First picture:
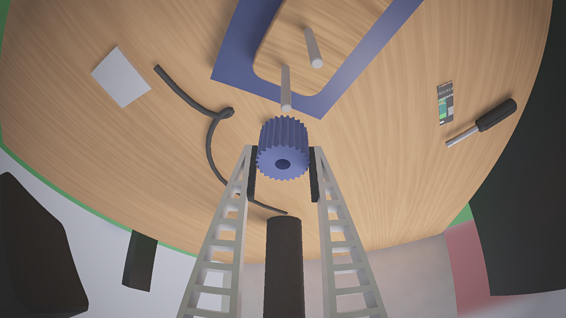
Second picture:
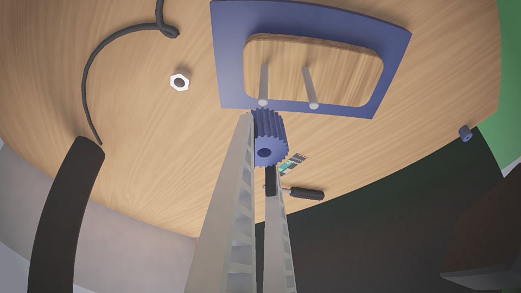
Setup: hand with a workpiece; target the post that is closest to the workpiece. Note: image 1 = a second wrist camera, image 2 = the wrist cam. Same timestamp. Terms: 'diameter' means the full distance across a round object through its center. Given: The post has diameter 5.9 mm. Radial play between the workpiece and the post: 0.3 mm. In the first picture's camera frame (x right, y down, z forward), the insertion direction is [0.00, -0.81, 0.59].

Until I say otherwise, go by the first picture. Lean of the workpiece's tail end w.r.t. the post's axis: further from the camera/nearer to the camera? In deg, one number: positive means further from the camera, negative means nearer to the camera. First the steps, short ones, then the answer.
If it were straight, the workpiece would be seen about 47° from end-on
It's seen about 40° from end-on
Its tail end leans 47 - 40 = 7° nearer to the camera, so its leading end points further from the camera
Answer: -7
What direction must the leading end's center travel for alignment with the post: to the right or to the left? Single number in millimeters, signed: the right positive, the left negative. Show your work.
Leading end at (283, 134), post at (285, 108)
Gap along the axis ≈ 19.4 mm
Pushed straight on, it lands at (283, 108)
Its miss has a component of 2.0 px to the left
Scale that way ≈ 1.86 px/mm
Offset = 2.0 / 1.86 = 1.1 mm
Answer: 1.1
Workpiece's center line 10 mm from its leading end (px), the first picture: (283, 148)
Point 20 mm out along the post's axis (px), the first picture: (286, 135)
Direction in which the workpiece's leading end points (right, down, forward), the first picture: [0.03, -0.73, 0.68]
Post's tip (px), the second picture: (262, 102)
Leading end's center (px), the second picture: (261, 124)
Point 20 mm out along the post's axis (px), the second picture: (261, 127)
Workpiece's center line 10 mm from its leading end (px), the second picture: (263, 138)
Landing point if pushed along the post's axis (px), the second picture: (262, 101)
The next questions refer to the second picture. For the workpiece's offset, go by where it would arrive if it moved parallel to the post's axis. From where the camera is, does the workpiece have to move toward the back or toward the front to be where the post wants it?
back
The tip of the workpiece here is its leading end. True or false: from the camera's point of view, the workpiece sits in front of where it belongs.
True
